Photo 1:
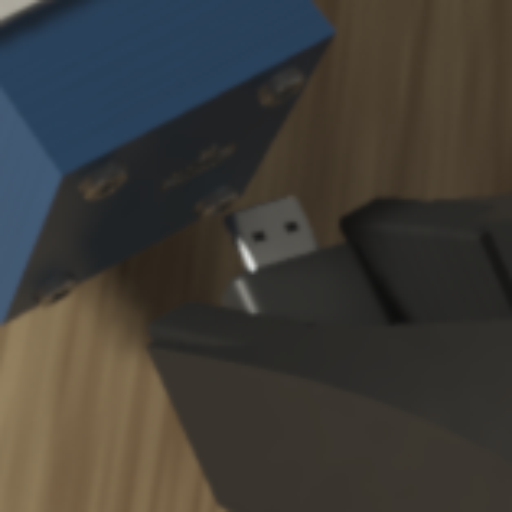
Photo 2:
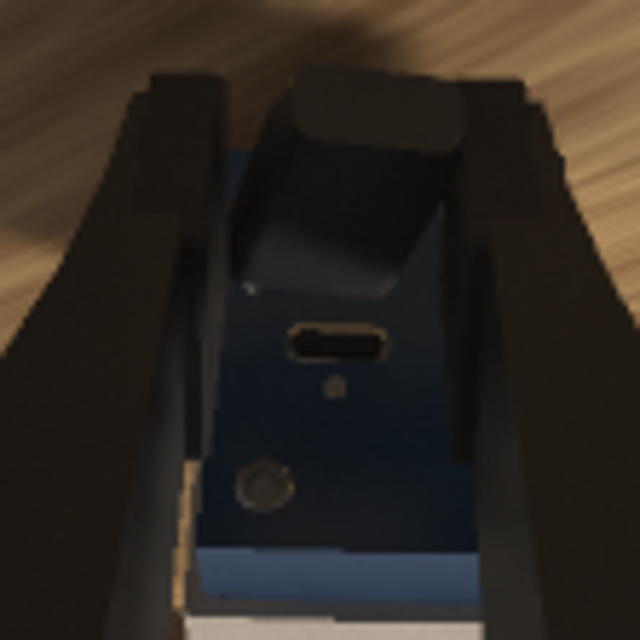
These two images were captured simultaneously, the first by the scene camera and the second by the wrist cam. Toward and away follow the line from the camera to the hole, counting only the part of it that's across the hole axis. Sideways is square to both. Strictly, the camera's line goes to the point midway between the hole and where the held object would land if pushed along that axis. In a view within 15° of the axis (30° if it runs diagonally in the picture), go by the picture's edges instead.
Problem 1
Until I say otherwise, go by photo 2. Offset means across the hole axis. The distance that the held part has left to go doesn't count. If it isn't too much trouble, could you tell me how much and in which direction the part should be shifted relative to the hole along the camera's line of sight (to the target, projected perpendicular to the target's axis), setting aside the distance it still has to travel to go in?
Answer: 2.8 mm toward the camera
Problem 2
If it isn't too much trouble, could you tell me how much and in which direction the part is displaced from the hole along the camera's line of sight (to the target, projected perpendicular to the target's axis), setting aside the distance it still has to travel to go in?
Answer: 2.8 mm away from the camera
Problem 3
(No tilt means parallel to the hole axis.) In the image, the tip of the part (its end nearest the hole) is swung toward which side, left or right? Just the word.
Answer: left
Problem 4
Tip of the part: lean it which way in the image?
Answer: Right
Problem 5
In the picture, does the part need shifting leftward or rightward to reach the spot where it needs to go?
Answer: It needs shifting rightward.
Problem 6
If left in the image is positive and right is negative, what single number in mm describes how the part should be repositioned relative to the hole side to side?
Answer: -4.0 mm
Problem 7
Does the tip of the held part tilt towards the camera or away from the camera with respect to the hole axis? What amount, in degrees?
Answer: 0°
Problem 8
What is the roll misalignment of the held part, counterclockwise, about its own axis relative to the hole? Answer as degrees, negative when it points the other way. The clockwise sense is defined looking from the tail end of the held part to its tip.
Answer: 1
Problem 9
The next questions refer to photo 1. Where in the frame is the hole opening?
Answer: [197, 166]
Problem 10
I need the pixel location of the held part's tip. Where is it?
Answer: [258, 207]
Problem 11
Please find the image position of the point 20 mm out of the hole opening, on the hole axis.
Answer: [316, 330]
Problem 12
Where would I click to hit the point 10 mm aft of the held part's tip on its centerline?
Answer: [300, 295]
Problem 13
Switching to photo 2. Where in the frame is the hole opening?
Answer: [336, 344]
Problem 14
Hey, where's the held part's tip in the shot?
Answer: [291, 288]
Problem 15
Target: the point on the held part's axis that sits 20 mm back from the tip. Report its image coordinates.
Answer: [341, 185]
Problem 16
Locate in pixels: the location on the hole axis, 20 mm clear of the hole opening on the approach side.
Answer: [339, 246]
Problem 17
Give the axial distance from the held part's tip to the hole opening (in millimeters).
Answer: 6.0
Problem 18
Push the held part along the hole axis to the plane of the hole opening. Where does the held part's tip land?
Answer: [292, 316]
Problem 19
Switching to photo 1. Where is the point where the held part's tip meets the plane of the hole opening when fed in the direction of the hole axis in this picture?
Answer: [223, 160]
